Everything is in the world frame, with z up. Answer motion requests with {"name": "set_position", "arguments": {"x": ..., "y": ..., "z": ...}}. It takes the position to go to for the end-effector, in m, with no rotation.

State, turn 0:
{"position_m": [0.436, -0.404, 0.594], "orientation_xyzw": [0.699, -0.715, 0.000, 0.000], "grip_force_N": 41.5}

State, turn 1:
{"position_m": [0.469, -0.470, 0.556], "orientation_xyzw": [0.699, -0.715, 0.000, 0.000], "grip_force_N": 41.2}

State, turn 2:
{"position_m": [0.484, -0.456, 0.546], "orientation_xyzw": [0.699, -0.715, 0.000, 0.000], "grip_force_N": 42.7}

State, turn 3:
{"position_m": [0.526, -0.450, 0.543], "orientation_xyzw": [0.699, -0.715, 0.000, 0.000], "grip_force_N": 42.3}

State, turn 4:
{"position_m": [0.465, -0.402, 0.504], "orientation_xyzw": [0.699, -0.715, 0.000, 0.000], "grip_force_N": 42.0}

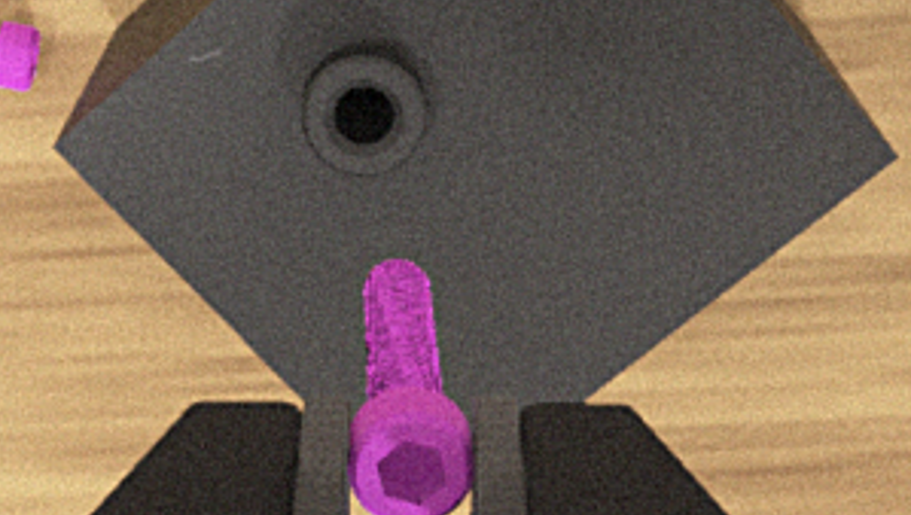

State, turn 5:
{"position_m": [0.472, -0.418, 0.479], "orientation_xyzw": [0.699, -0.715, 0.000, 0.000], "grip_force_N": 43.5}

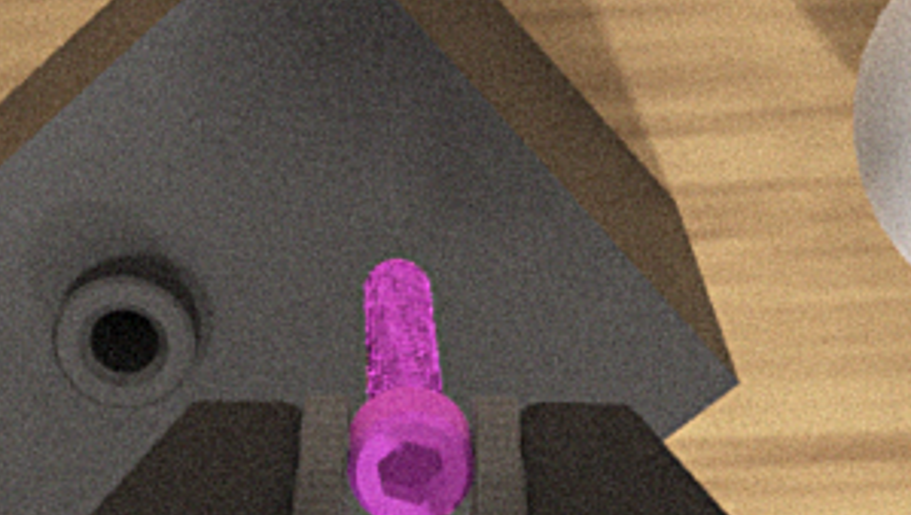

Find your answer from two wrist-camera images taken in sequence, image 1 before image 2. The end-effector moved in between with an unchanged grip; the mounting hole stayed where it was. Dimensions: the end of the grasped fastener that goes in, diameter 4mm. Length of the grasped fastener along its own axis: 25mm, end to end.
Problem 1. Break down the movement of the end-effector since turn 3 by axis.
[-0.054, 0.032, -0.064]
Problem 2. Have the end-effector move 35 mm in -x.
{"name": "set_position", "arguments": {"x": 0.437, "y": -0.418, "z": 0.479}}
